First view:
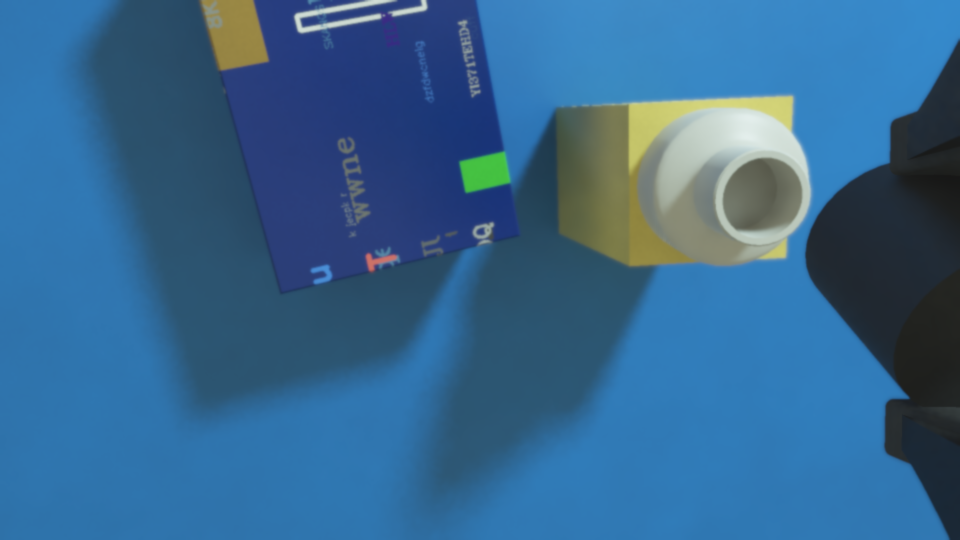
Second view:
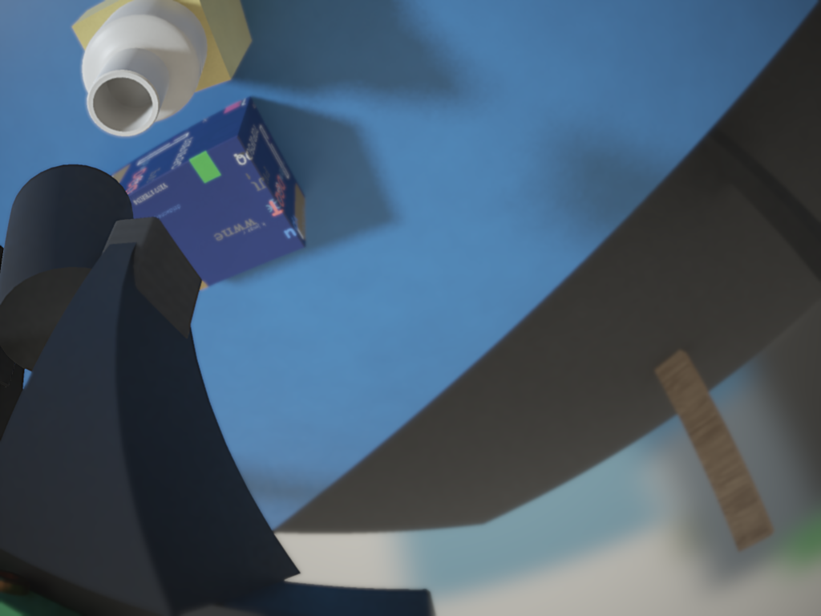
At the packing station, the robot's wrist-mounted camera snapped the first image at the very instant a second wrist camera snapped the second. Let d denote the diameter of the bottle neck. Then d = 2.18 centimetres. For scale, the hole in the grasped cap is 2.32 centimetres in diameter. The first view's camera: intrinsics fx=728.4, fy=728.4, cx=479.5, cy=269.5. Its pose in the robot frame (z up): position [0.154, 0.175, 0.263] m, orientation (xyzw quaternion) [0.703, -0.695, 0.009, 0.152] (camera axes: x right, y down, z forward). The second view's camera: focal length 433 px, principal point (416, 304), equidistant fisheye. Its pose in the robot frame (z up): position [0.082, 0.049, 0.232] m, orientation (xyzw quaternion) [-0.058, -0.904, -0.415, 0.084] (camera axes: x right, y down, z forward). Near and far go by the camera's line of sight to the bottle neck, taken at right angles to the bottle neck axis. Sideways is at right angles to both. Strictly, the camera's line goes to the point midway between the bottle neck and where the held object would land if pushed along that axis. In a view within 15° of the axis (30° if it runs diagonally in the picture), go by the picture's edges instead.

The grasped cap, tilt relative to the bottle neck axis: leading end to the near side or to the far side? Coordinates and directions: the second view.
far side

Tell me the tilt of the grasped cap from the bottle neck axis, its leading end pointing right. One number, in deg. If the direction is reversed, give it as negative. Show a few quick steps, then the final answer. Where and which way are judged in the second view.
Leading end at (71, 222)
20 mm back along its center line: (71, 296)
If it were straight, that would be at (47, 309)
The difference has a component of 20.2 px right
At about 5.34 px/mm, that's 20.2 / 5.34 = 3.8 mm
Its tail end leans asin(3.8 / 20) = 11° that way, so its leading end points left
=> -11

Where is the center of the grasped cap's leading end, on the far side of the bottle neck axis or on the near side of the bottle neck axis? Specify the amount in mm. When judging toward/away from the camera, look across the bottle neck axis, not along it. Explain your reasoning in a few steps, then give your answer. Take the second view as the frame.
The second view: leading end at (71, 222), bottle neck at (122, 105)
The first view: leading end at (888, 236), bottle neck at (762, 198)
Let g be the gap along the axis, d the offset away from the second view's camera, and s the offset to the right in the second view
s ≈ -0.9 mm
In the second view it looks 24.6 mm out along the axis: 0.59 g + 0.81 d = 24.6
In the first view it looks 20.1 mm out along the axis: 0.41 g - 0.75 d - 0.52 s = 20.1
Solving: g = 44.3 mm, d = -1.9 mm
=> 1.9 mm to the near side

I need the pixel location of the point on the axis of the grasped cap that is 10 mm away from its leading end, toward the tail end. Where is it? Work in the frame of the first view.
(923, 267)

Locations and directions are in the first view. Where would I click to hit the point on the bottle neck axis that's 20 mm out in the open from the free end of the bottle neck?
(805, 210)

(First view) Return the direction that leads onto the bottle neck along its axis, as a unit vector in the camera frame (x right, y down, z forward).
[-0.03, -0.21, 0.98]

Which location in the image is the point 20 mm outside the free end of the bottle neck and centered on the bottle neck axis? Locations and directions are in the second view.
(101, 151)

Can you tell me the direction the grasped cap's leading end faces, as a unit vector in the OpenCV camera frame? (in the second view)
[-0.51, -0.74, 0.44]

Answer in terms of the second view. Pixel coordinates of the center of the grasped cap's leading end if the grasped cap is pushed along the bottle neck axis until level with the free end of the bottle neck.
(122, 98)

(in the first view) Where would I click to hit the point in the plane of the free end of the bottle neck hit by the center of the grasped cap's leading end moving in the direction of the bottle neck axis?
(770, 202)

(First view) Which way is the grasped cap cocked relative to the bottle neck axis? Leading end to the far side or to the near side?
near side
